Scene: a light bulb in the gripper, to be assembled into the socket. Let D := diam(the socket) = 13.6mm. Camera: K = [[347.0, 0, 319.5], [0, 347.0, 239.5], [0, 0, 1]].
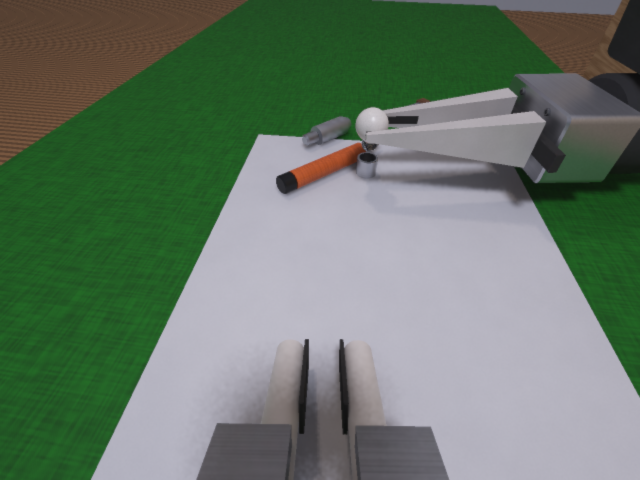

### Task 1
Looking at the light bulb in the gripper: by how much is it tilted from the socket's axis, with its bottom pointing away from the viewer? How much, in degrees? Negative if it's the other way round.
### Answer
31
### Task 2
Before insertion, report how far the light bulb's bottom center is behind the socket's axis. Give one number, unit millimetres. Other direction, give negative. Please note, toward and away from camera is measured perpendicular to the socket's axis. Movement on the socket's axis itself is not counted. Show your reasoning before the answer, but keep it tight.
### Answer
Bottom at (369, 144), socket at (367, 157)
Gap along the axis ≈ 13.1 mm
Pushed straight in, it lands at (367, 159)
Its miss has a component of 2.6 px toward the viewer
Scale that way ≈ 0.66 px/mm
Offset = 2.6 / 0.66 = 3.9 mm
=> -3.9
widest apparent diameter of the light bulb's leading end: 15 px
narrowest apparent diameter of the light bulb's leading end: 13 px
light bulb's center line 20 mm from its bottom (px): (371, 129)
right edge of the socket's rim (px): (376, 158)
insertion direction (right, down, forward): [-0.01, 0.72, 0.70]
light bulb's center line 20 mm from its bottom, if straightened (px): (372, 119)
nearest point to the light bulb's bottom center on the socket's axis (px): (369, 142)
